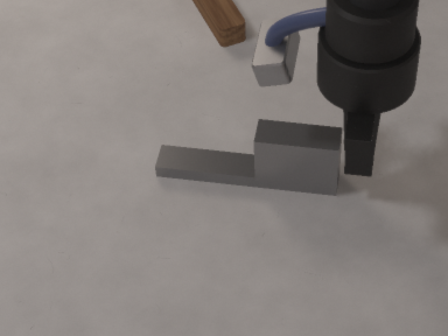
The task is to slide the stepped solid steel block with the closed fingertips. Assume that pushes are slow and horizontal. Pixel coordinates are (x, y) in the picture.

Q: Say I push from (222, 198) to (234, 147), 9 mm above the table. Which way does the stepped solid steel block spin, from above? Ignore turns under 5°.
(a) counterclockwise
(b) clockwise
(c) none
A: b
